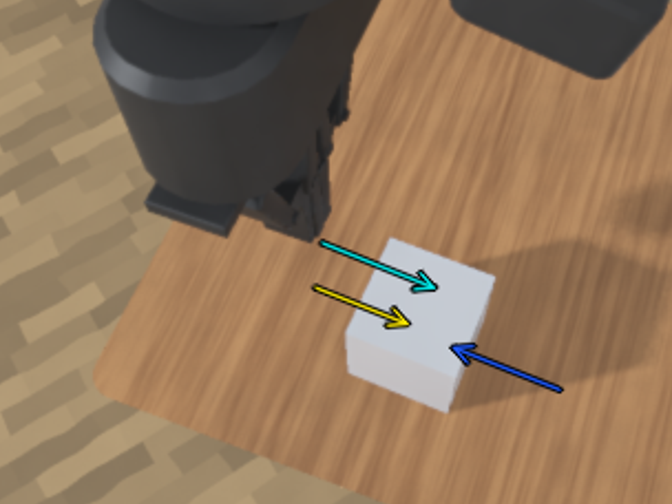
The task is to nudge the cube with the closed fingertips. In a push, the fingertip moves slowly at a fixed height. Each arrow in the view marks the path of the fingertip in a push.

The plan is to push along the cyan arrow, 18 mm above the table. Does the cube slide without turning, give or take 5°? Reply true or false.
false
